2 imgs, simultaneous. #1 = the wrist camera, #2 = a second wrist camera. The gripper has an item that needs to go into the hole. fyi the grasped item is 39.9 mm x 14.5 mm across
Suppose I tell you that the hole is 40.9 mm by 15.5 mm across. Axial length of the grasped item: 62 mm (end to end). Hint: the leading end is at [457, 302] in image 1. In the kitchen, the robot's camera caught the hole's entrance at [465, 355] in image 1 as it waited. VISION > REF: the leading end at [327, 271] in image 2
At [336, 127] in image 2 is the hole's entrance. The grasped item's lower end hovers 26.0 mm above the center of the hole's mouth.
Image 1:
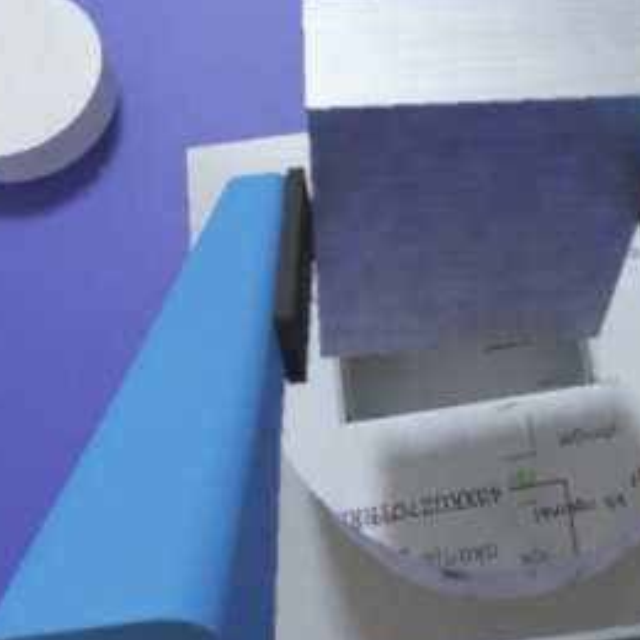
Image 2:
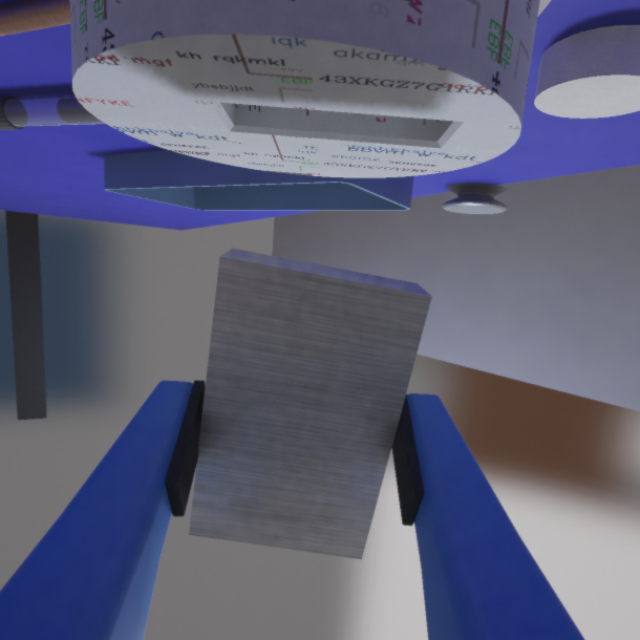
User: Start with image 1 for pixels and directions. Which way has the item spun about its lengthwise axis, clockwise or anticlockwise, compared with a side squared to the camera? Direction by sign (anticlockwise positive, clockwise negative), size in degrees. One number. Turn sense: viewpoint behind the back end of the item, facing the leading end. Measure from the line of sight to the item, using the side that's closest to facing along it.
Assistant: 12

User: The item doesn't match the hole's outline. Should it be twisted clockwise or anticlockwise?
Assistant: anticlockwise

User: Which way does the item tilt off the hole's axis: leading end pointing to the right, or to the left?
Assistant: left

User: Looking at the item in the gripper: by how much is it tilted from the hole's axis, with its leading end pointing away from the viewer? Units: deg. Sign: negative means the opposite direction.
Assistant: -9
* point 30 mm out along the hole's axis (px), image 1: [460, 300]
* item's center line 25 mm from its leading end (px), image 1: [469, 216]
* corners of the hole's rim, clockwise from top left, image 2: [216, 103], [456, 123], [437, 146], [233, 130]
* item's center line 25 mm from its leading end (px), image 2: [305, 386]
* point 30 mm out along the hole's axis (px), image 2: [323, 291]
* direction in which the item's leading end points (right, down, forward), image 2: [0.19, -0.92, -0.35]
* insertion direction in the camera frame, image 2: [0.08, -0.97, -0.21]
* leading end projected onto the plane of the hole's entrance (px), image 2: [337, 129]
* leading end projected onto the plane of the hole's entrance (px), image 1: [463, 349]

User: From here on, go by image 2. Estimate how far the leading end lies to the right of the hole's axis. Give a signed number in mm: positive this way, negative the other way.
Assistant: 0.3
